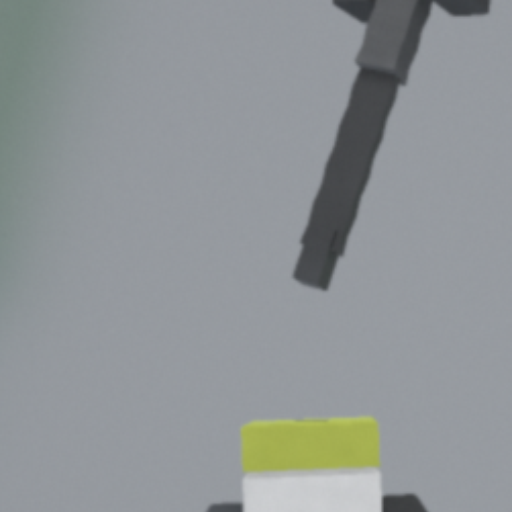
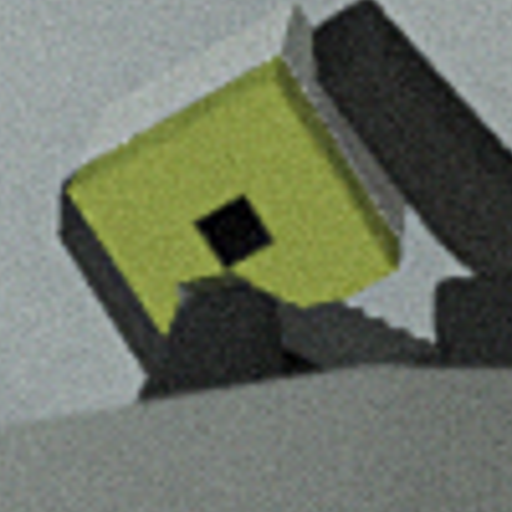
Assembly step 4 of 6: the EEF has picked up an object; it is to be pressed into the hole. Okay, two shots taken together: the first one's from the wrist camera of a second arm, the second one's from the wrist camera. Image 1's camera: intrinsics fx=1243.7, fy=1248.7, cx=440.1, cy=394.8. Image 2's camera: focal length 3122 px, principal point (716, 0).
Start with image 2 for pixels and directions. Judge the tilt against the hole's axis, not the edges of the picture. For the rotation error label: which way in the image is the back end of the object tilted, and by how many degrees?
Right, 11.2°
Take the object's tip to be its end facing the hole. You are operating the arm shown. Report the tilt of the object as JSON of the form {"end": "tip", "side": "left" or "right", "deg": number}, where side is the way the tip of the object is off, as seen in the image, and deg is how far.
{"end": "tip", "side": "left", "deg": 11.2}
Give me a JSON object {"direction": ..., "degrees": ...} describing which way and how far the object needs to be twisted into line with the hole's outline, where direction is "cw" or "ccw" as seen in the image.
{"direction": "ccw", "degrees": 21.2}
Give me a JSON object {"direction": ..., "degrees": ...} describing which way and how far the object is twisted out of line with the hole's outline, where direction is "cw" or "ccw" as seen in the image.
{"direction": "cw", "degrees": 21.2}
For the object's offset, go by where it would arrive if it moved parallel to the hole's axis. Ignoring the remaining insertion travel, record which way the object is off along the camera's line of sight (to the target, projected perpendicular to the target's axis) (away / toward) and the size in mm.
Toward, 1 mm
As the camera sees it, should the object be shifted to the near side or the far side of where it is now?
the far side
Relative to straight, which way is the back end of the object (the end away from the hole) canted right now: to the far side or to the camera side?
Camera side
